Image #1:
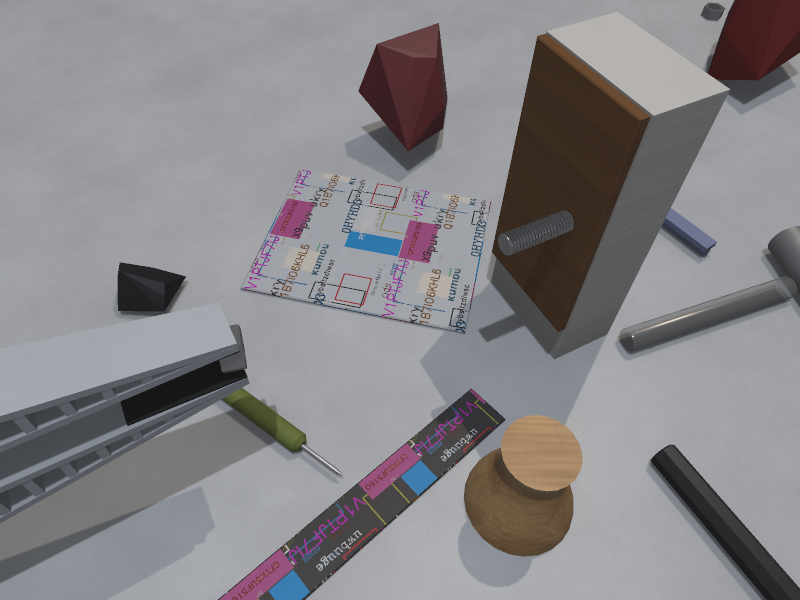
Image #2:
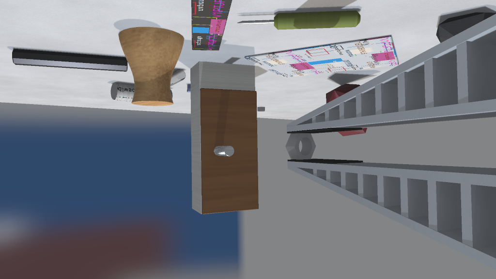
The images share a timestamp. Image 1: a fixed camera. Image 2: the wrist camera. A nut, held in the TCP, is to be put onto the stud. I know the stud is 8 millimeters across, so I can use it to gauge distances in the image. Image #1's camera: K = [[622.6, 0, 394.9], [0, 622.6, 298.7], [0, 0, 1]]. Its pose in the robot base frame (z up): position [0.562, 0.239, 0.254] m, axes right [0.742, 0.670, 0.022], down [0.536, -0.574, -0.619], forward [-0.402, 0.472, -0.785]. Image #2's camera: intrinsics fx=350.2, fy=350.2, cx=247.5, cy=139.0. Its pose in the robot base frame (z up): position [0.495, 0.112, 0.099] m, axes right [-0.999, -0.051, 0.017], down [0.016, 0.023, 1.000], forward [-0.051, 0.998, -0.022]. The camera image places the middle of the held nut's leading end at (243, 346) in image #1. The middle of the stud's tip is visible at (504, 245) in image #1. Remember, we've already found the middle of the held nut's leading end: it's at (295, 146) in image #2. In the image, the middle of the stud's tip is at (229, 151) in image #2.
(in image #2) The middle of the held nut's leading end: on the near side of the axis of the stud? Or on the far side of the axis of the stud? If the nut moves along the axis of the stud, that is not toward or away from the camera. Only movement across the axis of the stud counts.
Far side

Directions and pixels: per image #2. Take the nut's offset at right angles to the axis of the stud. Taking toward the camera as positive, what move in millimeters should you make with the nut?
2.1 mm

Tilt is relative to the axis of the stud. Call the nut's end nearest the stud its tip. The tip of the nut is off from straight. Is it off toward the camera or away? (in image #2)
toward

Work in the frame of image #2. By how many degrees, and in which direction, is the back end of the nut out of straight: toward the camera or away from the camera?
13°, away from the camera
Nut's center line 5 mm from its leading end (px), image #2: (302, 146)
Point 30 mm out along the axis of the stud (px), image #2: (245, 151)
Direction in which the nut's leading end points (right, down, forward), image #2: [-0.59, 0.00, 0.81]
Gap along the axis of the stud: 91.1 mm
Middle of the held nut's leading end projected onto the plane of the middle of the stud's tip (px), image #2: (232, 147)
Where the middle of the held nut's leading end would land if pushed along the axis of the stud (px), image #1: (499, 246)

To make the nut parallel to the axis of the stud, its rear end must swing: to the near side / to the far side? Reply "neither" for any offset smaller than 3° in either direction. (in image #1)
Near side

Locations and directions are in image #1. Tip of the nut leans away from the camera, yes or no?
No

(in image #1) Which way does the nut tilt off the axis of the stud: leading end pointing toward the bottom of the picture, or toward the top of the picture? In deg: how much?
Down, 11°

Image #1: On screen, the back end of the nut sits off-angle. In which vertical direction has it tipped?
Up
